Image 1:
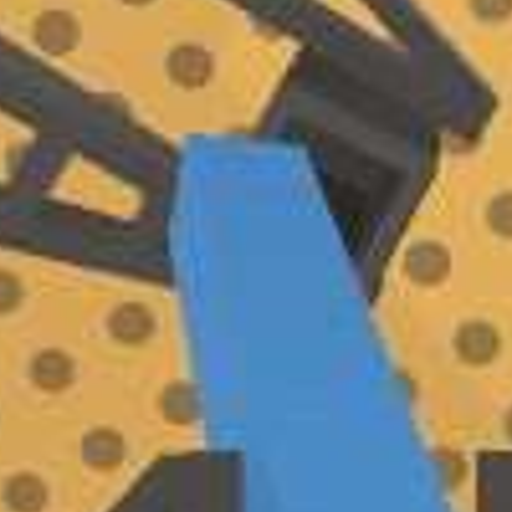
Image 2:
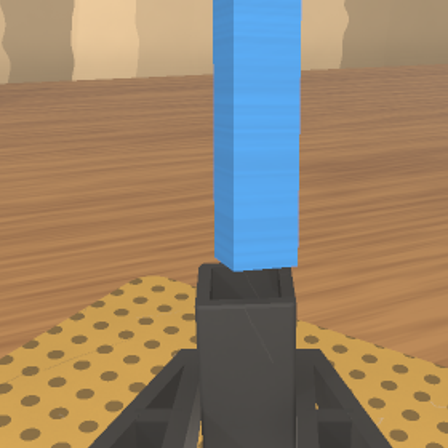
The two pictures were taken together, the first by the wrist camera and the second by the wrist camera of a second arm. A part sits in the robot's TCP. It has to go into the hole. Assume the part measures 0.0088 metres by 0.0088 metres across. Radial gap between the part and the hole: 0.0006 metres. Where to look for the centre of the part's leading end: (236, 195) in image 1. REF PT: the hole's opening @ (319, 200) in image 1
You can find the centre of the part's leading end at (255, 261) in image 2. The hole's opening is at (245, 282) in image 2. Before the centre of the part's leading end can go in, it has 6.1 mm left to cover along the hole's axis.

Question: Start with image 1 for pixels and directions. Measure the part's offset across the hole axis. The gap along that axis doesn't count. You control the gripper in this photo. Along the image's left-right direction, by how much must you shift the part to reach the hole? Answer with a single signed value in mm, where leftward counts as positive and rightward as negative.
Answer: -5.9 mm

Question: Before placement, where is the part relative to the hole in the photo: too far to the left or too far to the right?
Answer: It's too far to the left.

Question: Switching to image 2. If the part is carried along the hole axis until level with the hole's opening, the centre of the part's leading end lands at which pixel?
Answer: (255, 301)

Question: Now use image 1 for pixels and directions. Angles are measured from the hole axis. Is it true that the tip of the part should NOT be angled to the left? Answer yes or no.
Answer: yes

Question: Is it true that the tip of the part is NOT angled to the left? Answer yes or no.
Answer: no

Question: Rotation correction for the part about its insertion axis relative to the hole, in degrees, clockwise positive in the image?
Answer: +18.0

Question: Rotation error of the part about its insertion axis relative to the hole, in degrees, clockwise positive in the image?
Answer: -18.0

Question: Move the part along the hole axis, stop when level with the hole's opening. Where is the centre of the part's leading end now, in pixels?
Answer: (243, 180)

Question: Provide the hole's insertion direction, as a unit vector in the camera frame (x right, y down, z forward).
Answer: [0.03, -0.12, 0.99]

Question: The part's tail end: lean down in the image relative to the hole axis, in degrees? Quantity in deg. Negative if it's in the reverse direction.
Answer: 7.3

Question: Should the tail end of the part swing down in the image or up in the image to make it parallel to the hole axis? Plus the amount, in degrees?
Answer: Up, 7.3°

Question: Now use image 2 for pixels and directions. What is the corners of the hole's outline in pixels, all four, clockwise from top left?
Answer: (211, 267), (277, 265), (281, 297), (209, 299)

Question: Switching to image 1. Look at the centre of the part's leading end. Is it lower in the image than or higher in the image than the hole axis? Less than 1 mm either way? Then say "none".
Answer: Higher

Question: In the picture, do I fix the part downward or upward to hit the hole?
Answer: Fix it downward in the picture.

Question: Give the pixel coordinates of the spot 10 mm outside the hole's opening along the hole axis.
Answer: (311, 225)

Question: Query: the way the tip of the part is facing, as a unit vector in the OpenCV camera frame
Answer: [-0.16, -0.25, 0.96]

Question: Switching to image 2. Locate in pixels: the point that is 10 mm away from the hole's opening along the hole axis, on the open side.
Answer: (243, 218)

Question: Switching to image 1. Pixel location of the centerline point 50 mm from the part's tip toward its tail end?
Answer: (317, 476)
